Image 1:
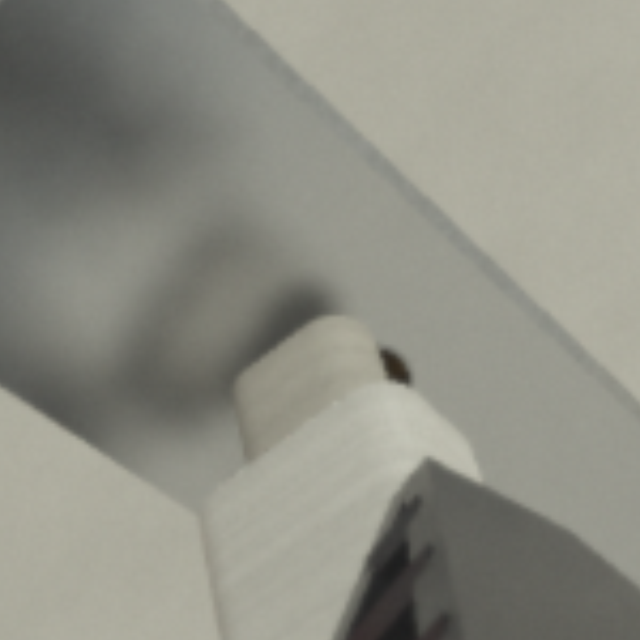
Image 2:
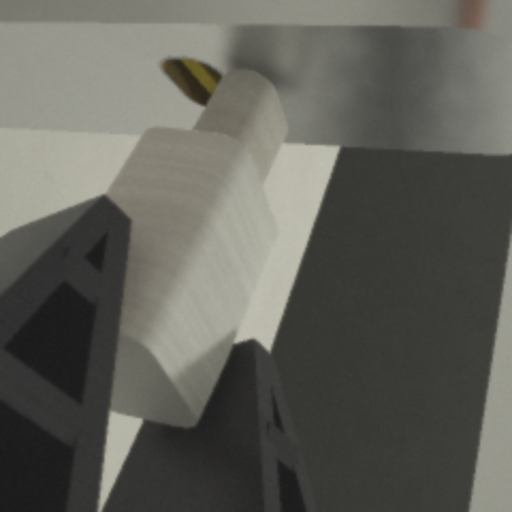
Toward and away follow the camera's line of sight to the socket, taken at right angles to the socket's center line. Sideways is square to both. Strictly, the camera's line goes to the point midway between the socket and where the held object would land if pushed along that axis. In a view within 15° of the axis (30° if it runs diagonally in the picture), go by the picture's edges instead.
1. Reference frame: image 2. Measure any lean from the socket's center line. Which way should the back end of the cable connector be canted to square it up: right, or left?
It should be canted right.
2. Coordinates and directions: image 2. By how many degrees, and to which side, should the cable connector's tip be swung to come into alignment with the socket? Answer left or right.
9.6 degrees, left
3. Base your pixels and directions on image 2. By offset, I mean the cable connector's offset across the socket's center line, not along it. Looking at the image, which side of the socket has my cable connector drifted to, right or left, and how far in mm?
Right, 6.4 mm
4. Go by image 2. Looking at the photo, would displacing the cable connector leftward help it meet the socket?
Yes
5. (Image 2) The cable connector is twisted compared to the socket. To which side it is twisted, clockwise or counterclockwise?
Clockwise
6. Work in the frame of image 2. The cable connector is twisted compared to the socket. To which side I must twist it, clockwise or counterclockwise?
Counterclockwise
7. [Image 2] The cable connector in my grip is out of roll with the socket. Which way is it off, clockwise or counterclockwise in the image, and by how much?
Clockwise, by 2.9°.
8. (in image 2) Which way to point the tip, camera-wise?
Toward the camera.
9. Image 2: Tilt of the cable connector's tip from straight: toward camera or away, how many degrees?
Away, 13.9°
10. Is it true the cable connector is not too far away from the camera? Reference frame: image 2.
Yes
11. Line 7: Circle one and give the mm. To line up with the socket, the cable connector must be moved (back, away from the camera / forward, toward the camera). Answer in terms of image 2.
Back, away from the camera, 2.7 mm
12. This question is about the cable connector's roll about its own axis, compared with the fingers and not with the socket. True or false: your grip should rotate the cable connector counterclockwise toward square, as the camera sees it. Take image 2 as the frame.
True
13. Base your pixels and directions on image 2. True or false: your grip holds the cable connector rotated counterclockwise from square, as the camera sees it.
False
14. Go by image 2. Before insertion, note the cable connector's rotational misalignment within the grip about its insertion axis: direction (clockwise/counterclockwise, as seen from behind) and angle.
Clockwise, 20.6°
